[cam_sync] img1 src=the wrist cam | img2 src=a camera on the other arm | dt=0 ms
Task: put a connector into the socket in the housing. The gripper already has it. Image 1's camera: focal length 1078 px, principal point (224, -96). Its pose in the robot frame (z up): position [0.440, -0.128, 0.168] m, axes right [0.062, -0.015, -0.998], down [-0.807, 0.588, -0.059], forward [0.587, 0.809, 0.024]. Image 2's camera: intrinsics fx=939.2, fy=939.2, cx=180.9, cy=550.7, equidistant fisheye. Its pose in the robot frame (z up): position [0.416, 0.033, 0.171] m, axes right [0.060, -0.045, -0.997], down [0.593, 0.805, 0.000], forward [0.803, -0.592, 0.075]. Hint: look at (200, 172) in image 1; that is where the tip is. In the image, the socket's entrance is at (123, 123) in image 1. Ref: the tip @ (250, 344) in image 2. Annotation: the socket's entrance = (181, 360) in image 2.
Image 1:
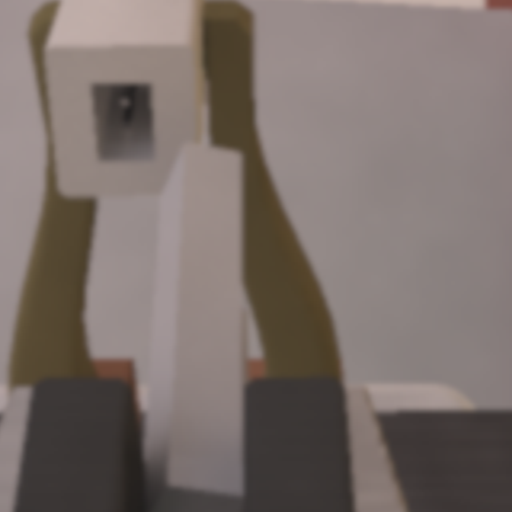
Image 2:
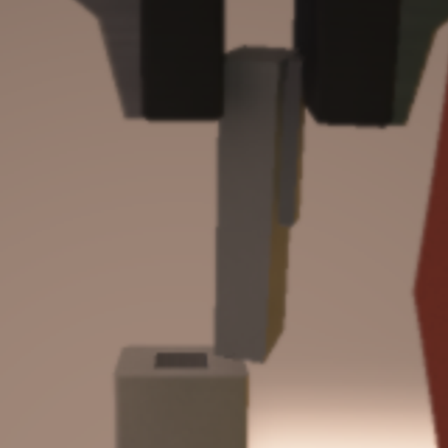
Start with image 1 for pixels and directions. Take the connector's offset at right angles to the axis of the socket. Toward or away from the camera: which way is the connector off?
Away from the camera
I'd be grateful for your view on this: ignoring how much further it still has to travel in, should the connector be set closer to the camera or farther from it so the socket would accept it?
closer
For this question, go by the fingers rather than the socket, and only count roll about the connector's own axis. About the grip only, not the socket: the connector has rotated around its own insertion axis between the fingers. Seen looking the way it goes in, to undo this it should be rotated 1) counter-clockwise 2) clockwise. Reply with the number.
1
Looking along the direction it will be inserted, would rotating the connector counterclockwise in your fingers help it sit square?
Yes
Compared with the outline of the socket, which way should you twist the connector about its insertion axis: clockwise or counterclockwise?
Twist it counterclockwise.
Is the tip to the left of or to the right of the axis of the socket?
Right
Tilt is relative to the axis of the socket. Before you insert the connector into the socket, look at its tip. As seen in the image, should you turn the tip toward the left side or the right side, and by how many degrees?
The right side, 2 degrees
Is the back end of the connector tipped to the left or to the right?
right
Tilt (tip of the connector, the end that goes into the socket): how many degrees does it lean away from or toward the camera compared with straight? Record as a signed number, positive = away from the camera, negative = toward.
-15°
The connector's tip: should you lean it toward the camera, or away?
away
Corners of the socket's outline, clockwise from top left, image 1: (90, 83), (151, 83), (155, 161), (97, 162)
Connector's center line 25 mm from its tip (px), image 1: (190, 465)
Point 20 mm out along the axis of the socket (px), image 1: (95, 285)
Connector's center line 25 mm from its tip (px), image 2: (258, 92)
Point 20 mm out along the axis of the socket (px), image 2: (181, 164)
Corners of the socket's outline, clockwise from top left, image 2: (156, 352), (206, 352), (208, 368), (154, 368)
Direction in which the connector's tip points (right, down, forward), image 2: [0.00, 0.78, 0.62]
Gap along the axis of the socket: 2.3 mm
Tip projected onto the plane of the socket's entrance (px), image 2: (249, 367)
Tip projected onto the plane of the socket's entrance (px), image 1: (201, 156)
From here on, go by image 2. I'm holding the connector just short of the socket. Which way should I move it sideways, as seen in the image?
Left.
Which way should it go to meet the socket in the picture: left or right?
Left
